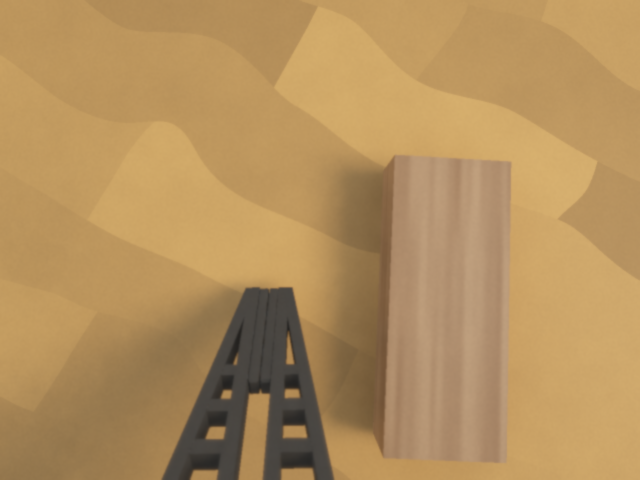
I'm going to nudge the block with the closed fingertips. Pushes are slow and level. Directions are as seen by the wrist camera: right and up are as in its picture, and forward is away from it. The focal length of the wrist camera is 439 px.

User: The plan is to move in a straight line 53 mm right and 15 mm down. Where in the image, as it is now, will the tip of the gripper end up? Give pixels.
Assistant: (466, 351)

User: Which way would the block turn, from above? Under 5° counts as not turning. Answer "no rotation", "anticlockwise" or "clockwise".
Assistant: anticlockwise
